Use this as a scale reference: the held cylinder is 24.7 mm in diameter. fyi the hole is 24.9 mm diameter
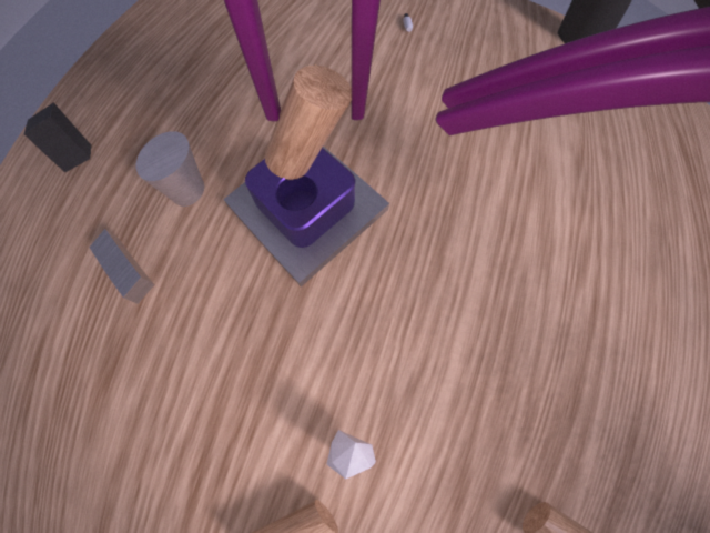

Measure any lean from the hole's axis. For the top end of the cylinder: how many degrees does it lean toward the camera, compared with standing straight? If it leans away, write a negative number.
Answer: +9°
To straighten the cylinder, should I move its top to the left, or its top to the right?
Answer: Top to the left
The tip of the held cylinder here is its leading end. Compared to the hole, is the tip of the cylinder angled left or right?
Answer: Left.
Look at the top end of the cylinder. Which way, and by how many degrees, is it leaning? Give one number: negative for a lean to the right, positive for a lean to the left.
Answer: -21°
